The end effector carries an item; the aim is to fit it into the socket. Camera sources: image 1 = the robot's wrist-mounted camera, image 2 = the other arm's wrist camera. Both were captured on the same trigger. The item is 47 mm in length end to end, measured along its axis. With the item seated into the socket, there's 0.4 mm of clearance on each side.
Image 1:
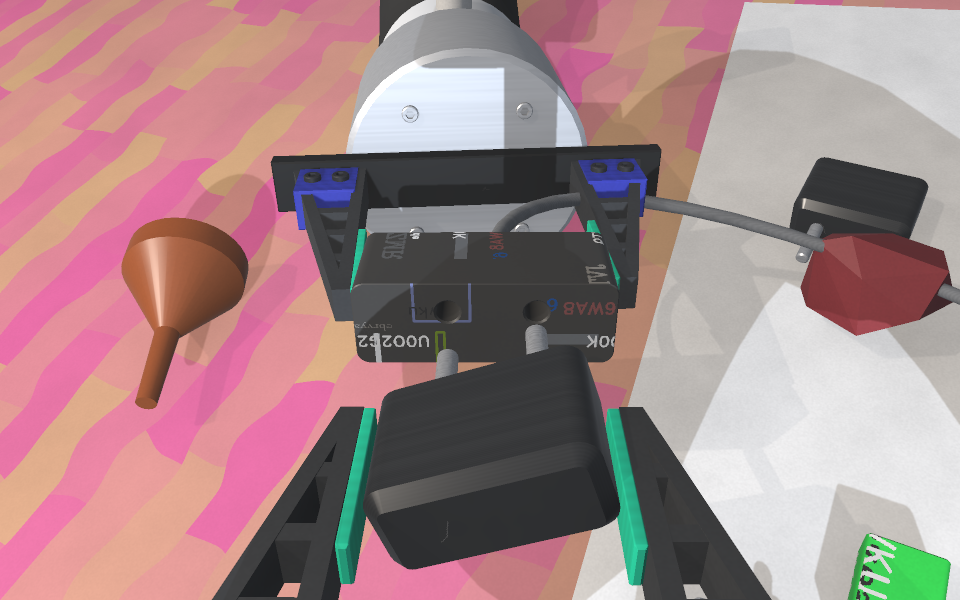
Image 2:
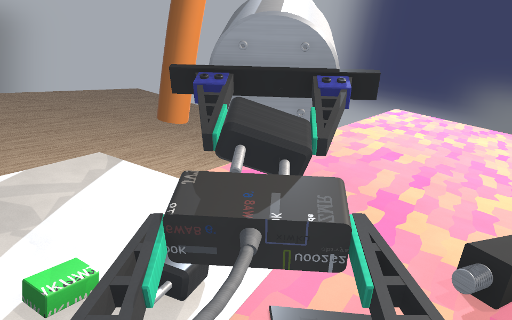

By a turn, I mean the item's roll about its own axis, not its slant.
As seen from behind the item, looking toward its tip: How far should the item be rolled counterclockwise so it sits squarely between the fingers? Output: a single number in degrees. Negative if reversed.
-18
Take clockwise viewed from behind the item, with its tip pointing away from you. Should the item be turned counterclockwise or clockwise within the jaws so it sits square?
Clockwise
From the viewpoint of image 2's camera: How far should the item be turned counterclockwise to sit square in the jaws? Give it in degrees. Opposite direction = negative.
18
